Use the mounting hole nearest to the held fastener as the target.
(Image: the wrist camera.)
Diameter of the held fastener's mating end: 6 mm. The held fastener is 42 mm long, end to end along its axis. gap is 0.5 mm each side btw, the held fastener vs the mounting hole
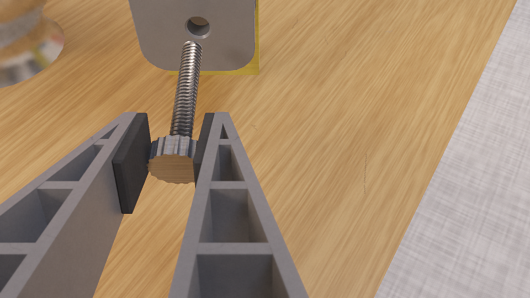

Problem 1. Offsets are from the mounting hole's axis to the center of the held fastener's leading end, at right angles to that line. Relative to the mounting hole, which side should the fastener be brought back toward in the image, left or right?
Right
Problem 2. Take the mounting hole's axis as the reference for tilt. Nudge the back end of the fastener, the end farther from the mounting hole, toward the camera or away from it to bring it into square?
Toward the camera
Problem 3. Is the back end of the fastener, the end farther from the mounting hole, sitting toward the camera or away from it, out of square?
Away from it
